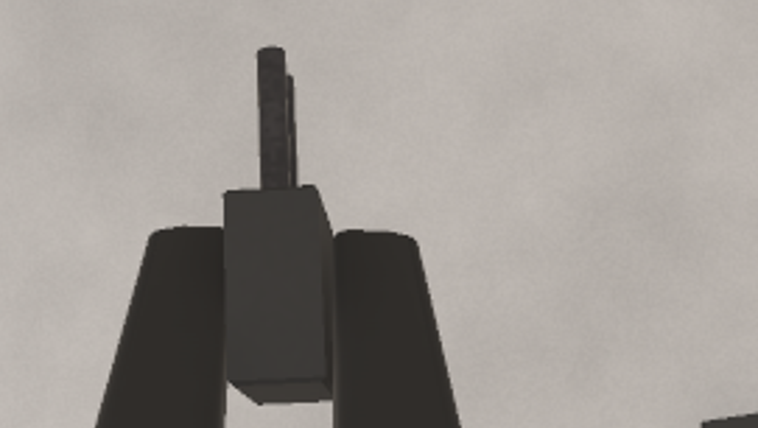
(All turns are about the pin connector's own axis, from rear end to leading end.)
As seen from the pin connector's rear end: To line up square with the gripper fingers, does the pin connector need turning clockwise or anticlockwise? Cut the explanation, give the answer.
Clockwise
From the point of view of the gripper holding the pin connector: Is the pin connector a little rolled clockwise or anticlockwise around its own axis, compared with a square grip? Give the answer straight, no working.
Anticlockwise
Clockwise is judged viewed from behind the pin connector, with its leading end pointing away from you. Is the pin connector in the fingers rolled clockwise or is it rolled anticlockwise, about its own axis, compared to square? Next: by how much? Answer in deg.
Anticlockwise, 7°
